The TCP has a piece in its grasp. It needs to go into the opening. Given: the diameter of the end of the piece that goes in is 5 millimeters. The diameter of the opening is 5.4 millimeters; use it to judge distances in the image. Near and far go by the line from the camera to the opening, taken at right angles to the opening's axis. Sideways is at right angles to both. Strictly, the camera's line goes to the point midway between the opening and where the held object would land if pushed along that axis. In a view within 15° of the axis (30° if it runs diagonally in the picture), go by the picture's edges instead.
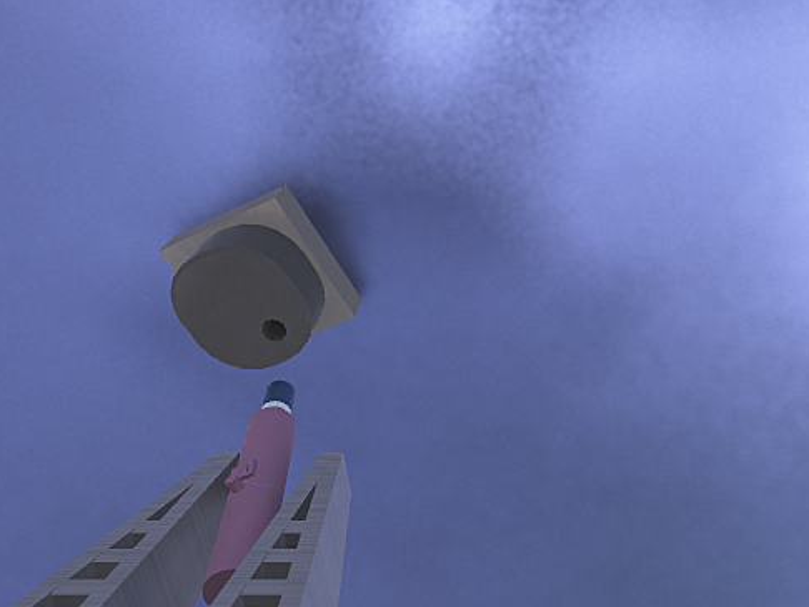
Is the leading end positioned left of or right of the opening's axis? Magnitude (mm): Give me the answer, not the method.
Right, 6.8 mm
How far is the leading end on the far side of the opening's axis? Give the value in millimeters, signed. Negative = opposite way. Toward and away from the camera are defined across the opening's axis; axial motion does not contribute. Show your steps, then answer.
Leading end at (280, 391), opening at (273, 330)
Gap along the axis ≈ 39.0 mm
Pushed straight in, it lands at (327, 301)
Its miss has a component of 50.3 px towards the camera
Scale that way ≈ 3.96 px/mm
Offset = 50.3 / 3.96 = 12.7 mm
Answer: -12.7
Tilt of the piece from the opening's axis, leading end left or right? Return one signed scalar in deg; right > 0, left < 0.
-6
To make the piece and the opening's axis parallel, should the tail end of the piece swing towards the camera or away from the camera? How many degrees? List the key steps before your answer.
If it were straight, the piece would be seen about 34° from end-on
It's seen about 30° from end-on
Its tail end leans 34 - 30 = 4° towards the camera, so its leading end points away from the camera
Answer: Away, 4 degrees
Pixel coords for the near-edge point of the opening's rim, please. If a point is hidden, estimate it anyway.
(278, 321)
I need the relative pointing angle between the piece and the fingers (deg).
14 degrees
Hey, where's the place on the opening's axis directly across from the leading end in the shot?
(217, 426)
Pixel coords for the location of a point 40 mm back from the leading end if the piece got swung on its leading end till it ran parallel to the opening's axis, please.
(208, 532)
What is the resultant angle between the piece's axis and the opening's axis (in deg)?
8 degrees
